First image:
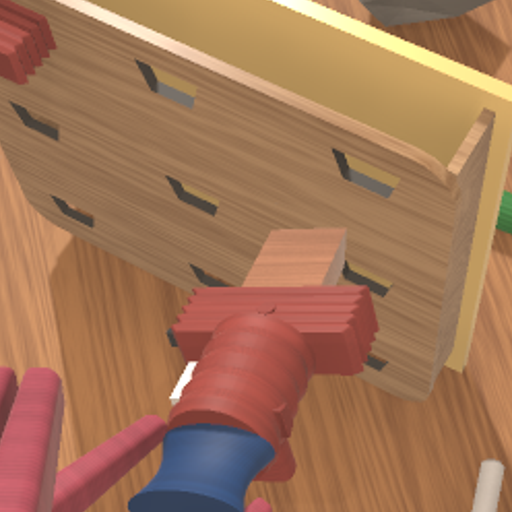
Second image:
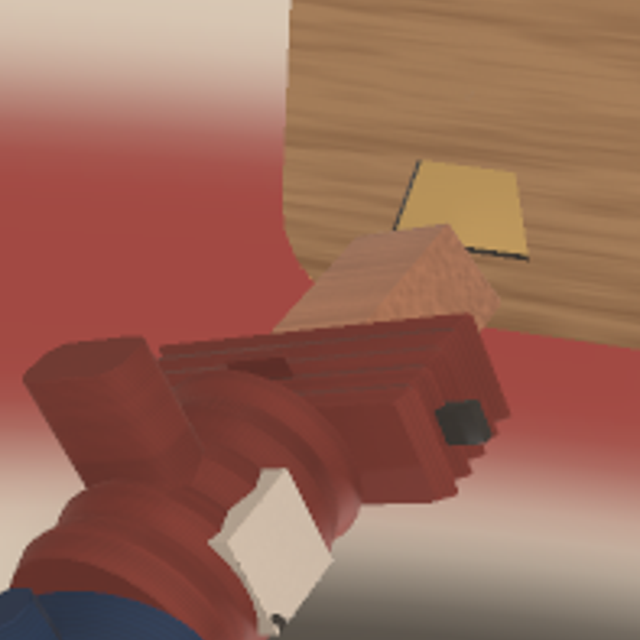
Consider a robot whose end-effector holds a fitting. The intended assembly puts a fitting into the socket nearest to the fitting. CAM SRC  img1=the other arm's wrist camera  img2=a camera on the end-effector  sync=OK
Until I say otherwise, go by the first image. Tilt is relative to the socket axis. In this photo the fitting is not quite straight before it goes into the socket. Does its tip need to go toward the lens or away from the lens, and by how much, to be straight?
Toward the lens, 24°
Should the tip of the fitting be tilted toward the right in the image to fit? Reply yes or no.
yes
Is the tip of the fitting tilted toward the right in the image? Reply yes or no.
no
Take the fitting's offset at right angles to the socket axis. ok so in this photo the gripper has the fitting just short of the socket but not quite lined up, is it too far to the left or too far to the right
too far to the left
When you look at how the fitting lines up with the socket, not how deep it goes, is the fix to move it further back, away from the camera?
Yes
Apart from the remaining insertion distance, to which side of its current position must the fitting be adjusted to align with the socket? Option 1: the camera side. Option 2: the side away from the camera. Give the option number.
2
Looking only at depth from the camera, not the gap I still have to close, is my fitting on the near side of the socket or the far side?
It's on the near side.
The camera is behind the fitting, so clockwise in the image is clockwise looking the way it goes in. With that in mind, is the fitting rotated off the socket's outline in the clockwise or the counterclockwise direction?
It's rotated off in the counterclockwise direction.
